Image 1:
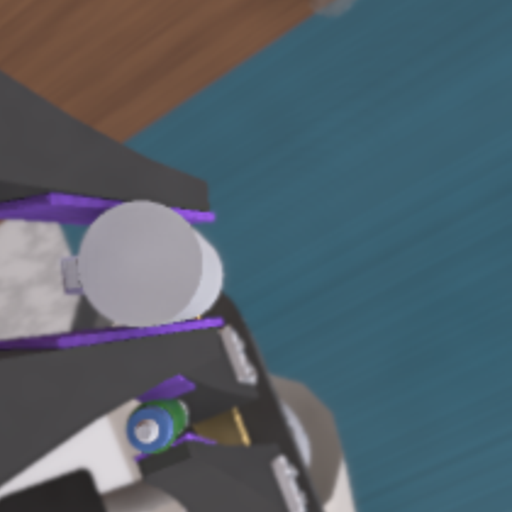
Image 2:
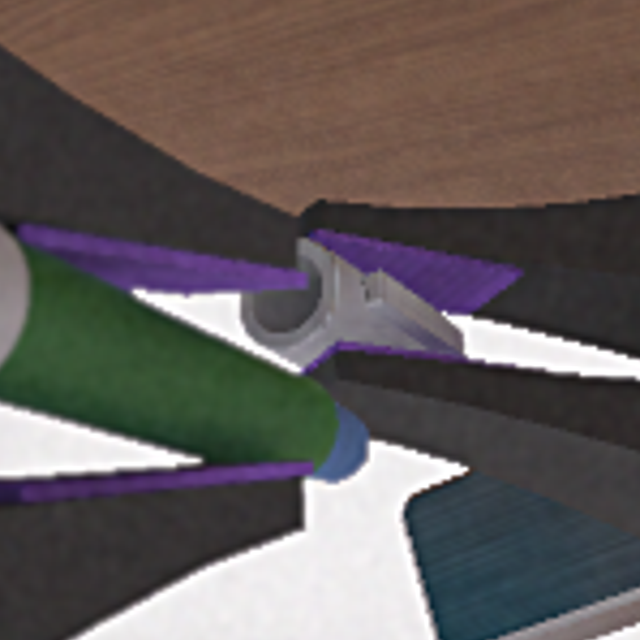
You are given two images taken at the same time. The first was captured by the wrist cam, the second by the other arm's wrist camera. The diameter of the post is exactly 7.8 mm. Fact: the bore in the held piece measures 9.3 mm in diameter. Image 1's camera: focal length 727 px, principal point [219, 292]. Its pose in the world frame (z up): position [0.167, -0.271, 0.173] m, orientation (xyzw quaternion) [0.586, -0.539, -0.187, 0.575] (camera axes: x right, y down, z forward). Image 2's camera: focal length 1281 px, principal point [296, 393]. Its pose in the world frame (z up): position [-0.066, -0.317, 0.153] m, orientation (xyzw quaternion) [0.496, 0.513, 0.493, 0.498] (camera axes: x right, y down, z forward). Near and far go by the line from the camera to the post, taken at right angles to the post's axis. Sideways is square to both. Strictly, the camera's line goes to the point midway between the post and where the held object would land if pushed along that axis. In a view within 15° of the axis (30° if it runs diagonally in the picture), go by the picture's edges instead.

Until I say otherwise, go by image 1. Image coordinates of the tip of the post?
[143, 433]
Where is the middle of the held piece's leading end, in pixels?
[177, 275]
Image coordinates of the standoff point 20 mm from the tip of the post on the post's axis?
[129, 442]
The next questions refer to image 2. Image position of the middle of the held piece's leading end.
[286, 293]
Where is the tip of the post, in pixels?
[359, 455]
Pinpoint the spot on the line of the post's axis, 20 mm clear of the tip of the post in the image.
[425, 480]
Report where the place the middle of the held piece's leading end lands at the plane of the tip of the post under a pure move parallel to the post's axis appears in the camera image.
[242, 267]
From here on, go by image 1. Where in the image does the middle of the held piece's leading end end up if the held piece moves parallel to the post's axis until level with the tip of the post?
[180, 286]
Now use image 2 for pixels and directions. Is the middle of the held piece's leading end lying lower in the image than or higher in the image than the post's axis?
higher
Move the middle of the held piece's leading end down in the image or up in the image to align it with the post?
down
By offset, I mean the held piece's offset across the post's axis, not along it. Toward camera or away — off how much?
21.1 mm away from the camera.
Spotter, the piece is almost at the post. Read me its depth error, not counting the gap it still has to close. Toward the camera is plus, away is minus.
-21.1 mm
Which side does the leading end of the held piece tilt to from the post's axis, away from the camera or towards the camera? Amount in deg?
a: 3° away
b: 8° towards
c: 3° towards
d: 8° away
d
